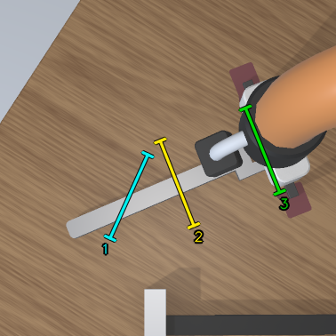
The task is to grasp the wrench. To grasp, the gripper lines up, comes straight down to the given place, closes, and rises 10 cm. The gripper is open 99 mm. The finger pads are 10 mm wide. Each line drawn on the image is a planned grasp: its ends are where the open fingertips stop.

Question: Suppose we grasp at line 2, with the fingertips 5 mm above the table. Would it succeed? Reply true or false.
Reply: true
